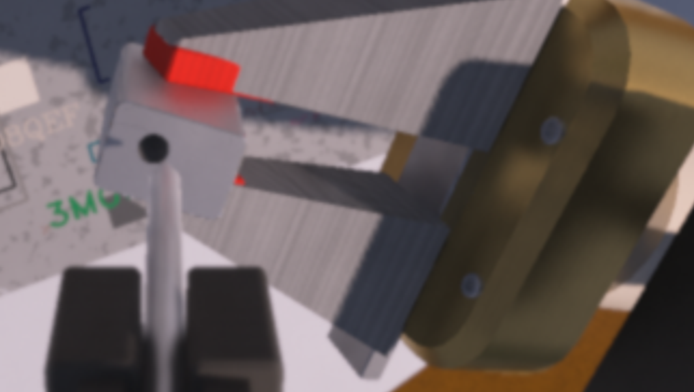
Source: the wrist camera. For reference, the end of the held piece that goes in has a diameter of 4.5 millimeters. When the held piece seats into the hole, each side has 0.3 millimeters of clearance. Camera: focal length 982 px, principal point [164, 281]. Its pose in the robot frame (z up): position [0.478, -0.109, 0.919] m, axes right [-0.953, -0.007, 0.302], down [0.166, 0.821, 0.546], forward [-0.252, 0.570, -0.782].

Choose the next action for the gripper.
Move the held piece 2 mm left. Then push it straight in.
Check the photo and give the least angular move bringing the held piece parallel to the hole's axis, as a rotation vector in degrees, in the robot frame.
[1, 0, 0]
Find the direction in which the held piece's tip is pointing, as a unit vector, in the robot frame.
[-0.30, 0.10, -0.95]
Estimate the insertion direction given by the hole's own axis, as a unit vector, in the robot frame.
[-0.30, 0.12, -0.95]
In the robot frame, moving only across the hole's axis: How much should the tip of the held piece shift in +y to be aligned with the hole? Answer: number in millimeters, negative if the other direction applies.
0
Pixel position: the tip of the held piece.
[164, 162]
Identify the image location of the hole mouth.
[153, 148]
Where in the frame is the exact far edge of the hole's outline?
[153, 164]
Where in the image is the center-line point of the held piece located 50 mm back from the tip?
[164, 339]
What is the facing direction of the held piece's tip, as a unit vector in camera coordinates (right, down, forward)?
[0.00, -0.48, 0.88]
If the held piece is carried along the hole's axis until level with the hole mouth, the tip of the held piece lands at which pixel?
[164, 148]
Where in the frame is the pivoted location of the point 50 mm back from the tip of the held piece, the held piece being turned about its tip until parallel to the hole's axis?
[166, 332]
